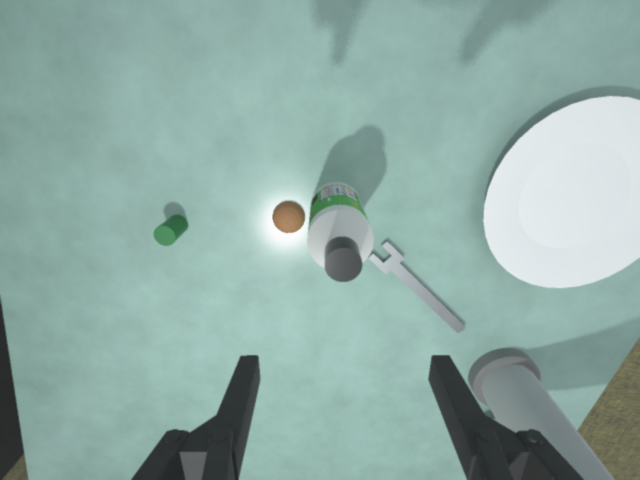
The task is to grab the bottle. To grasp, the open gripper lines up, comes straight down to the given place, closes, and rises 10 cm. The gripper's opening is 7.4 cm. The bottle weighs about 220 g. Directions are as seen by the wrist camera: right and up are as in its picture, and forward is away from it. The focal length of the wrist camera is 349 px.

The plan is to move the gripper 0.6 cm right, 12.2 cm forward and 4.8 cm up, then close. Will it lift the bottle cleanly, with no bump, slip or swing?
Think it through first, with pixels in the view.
Open fingertips: (294, 250) and (389, 250)
Their height above the table: 13.2 cm
Way in: clear.
The fingers overlap it by 2.0 cm from their tips.
Width at the pads: 2.7 cm
Once gripped, the pads press on it head-on.
Weight: about 220 g
Center of mass: (338, 225), 0.3 cm horizontally from the middle of where it's gripped
The pads can hold that.
Answer: Yes
